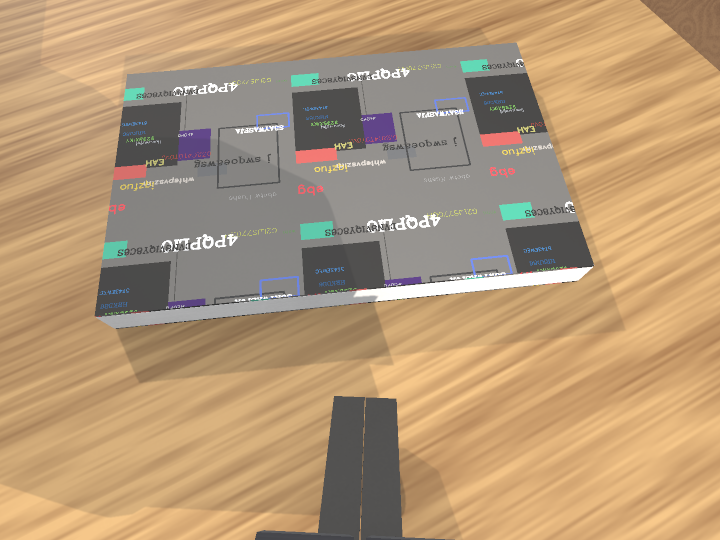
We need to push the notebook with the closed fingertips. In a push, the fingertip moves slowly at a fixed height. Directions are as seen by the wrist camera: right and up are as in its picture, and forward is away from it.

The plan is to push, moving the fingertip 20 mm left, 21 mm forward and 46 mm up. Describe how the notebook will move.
It slides, and turns clockwise by about 10° (seen from above).
